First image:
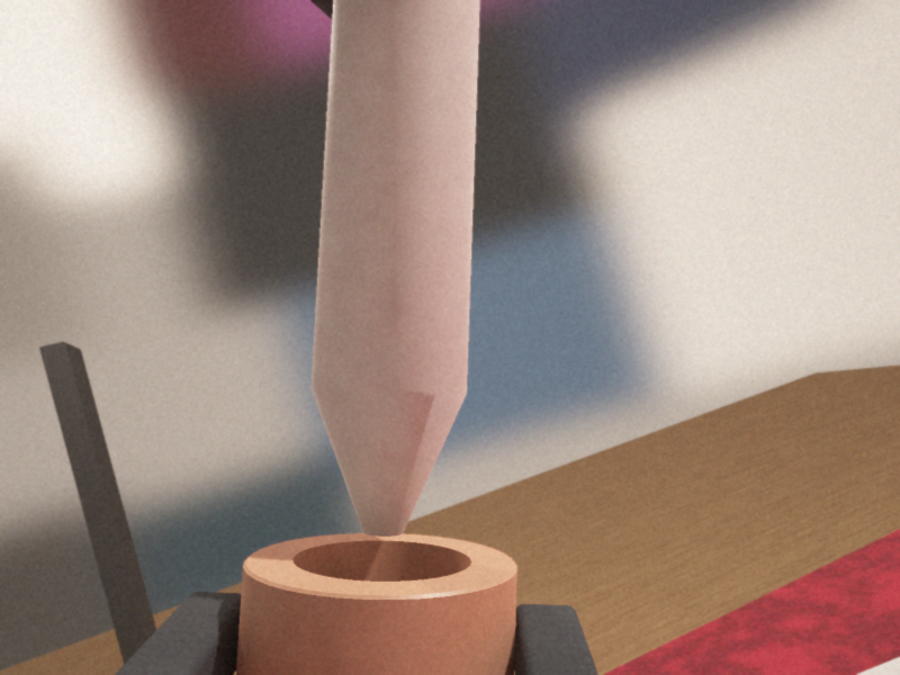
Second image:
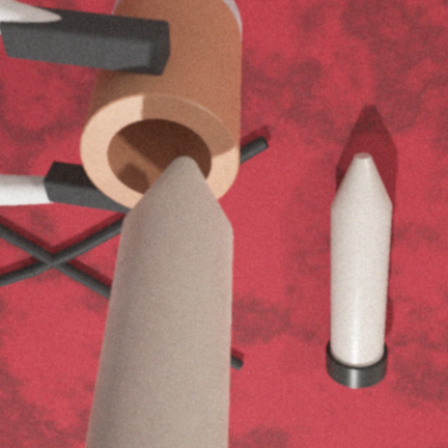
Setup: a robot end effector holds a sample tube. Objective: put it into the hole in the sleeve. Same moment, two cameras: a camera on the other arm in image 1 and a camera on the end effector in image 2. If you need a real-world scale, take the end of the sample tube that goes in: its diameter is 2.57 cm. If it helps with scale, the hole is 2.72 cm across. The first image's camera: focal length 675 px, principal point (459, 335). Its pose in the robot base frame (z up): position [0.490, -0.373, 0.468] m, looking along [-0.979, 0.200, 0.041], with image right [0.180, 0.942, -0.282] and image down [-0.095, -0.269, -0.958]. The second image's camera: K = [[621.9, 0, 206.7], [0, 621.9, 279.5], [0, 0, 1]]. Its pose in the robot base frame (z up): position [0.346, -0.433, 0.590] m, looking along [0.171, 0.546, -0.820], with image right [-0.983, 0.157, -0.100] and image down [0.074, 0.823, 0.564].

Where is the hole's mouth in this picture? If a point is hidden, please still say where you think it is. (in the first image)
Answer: (383, 558)
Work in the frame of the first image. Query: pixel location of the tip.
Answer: (383, 532)
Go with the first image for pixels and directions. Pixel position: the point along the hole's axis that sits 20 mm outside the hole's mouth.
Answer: (389, 427)
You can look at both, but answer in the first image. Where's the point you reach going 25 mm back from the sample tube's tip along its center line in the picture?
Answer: (390, 379)
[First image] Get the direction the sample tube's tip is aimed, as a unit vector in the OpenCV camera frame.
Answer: [-0.04, 0.99, -0.10]
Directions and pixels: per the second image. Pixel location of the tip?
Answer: (184, 166)
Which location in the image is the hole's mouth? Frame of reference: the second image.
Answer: (159, 161)
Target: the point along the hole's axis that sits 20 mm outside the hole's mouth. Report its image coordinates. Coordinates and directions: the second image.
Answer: (152, 218)
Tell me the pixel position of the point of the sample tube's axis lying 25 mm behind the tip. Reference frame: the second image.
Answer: (177, 240)
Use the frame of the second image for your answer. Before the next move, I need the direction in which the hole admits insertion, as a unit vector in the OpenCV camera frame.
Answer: [0.04, -0.80, 0.60]
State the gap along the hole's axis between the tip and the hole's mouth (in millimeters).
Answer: 2.6
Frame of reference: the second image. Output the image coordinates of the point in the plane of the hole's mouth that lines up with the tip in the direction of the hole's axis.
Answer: (184, 159)
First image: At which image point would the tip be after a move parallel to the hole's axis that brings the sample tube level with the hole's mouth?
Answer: (382, 549)
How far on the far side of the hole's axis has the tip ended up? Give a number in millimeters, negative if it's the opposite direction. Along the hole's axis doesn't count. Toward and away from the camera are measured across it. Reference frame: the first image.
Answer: 6.6
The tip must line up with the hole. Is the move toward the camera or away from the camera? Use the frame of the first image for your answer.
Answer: toward
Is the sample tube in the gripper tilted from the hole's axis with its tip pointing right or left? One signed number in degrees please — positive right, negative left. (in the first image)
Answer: 0
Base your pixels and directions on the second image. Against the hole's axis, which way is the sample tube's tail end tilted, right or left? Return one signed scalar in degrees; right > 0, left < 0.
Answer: 0
